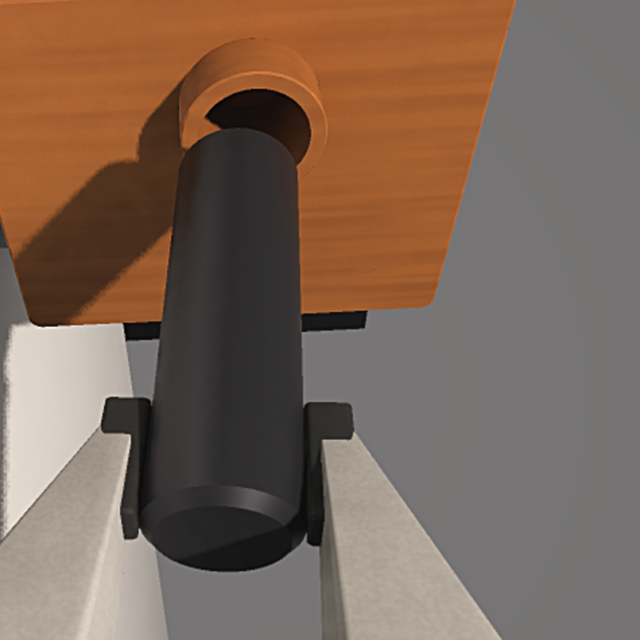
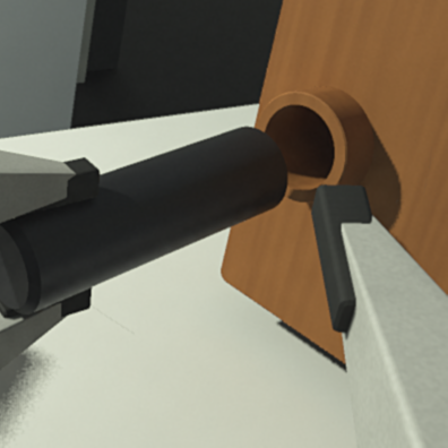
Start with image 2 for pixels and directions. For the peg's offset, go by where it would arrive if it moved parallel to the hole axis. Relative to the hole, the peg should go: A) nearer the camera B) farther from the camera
A
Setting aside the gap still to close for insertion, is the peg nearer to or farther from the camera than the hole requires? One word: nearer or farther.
farther
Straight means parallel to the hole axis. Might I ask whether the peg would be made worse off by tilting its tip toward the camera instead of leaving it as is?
Yes
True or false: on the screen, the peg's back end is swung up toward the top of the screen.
False
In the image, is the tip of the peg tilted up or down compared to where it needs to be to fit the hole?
up
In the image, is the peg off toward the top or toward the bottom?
Bottom
